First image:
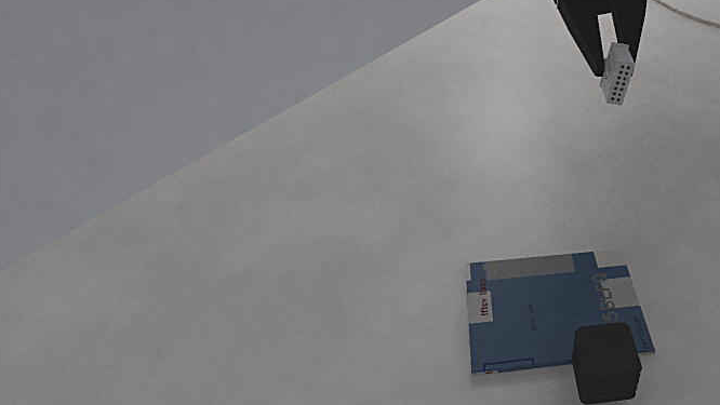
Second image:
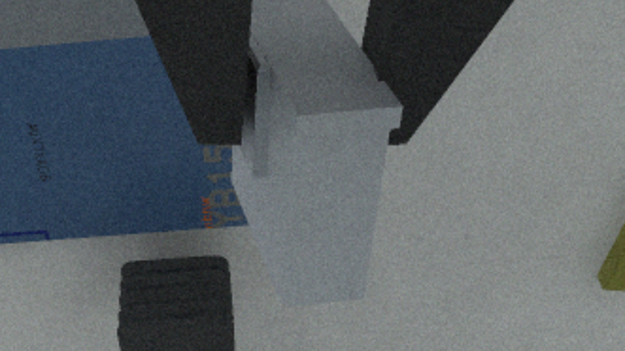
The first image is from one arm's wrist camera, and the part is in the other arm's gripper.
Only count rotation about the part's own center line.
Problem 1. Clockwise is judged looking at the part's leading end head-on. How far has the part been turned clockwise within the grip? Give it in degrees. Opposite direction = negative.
10

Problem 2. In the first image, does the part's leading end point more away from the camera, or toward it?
toward

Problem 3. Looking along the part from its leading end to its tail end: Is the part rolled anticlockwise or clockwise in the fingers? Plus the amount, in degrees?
clockwise, 10°
